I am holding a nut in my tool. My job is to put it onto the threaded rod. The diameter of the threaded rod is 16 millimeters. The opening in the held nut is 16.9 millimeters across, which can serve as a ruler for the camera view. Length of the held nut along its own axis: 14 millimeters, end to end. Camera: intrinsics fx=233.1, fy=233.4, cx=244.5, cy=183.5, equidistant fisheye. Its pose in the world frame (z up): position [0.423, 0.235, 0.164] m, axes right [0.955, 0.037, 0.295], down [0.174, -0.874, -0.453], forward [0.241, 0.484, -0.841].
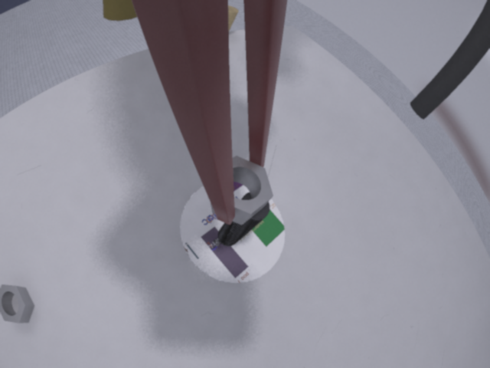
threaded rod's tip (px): (256, 204)
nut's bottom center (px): (235, 196)
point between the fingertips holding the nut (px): (242, 192)
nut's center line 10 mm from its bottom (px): (240, 186)
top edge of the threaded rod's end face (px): (255, 191)
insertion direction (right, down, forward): [-0.30, 0.45, 0.84]
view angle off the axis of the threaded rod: 30 deg
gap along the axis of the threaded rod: 0.7 mm
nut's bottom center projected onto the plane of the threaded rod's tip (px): (234, 197)

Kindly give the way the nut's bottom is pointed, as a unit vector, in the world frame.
[0.00, -0.04, -1.00]

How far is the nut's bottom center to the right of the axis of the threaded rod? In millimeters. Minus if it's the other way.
-11.1

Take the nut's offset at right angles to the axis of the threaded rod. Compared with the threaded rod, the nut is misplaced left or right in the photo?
Left

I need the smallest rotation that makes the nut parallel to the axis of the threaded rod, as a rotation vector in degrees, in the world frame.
[3, 0, 0]

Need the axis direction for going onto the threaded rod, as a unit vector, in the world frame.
[0.00, 0.00, -1.00]

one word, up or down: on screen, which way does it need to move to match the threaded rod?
down
